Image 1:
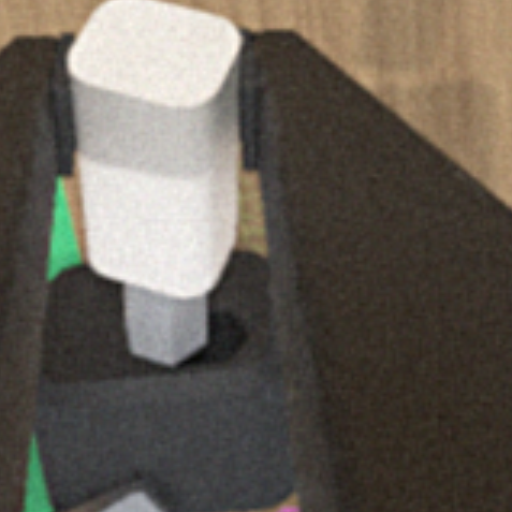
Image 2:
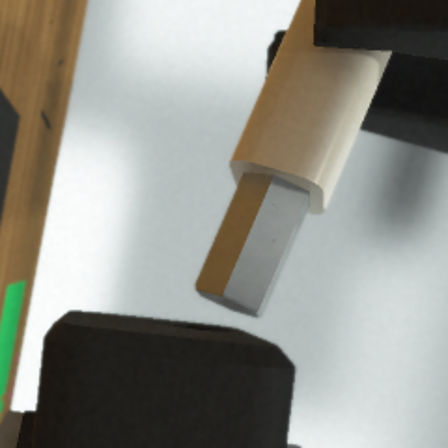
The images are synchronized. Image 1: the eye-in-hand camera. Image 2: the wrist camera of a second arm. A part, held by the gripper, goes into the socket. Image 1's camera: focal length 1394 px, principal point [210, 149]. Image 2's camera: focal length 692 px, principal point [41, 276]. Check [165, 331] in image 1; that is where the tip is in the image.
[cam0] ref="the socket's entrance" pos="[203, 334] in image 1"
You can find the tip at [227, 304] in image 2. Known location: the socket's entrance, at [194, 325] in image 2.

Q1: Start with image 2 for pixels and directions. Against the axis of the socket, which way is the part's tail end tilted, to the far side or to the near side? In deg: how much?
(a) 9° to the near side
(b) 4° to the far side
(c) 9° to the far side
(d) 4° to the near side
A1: c
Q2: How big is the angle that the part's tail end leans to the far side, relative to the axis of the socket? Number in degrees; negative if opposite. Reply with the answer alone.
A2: 9
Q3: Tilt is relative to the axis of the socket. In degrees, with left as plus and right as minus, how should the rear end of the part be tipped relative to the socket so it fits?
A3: +16°
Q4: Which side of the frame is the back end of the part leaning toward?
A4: Right
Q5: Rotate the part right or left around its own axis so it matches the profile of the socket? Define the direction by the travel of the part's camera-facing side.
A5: right
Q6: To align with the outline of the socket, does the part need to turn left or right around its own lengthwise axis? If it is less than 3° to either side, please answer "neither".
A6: right
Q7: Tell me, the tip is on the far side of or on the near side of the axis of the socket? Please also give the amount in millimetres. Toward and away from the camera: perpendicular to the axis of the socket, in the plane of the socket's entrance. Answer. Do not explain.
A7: 4 mm to the near side
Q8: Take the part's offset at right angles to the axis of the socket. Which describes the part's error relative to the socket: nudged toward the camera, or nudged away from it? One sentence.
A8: It's nudged toward the camera.
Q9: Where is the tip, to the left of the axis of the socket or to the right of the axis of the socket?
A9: right
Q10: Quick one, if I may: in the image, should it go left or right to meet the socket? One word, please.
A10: left
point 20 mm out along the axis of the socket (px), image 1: [184, 203]
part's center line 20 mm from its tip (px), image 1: [162, 230]
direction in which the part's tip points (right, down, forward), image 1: [0.00, 0.67, 0.74]
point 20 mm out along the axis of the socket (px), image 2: [208, 189]
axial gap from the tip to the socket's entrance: 4 mm
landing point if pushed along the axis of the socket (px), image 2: [224, 331]
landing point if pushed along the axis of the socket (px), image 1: [169, 355]
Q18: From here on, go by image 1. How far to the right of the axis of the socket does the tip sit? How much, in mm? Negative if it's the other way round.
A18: -5
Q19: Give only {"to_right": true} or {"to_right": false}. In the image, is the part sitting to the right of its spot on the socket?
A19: {"to_right": false}
